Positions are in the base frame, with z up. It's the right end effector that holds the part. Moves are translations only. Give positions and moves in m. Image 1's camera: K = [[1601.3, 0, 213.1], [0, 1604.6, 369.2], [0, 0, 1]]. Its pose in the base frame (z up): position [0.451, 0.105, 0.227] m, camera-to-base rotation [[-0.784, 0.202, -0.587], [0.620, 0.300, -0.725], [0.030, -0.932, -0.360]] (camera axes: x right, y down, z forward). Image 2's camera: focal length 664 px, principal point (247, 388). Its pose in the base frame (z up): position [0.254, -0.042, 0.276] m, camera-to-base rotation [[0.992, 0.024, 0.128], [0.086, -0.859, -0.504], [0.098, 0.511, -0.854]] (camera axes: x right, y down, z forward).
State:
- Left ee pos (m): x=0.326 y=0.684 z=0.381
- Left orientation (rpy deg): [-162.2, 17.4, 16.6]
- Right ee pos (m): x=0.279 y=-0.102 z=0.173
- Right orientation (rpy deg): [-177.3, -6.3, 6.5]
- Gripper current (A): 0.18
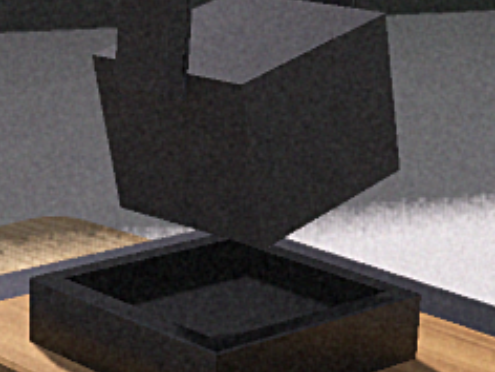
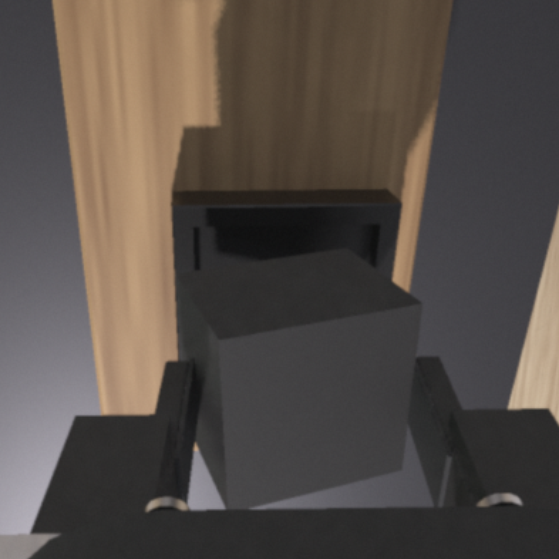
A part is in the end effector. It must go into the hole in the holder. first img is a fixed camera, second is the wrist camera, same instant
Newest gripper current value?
0.18 A
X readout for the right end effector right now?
0.279 m
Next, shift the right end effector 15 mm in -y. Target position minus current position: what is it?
x=0.000 y=-0.015 z=0.000
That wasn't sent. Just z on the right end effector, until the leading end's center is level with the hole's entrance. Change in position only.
x=0.000 y=0.000 z=-0.017
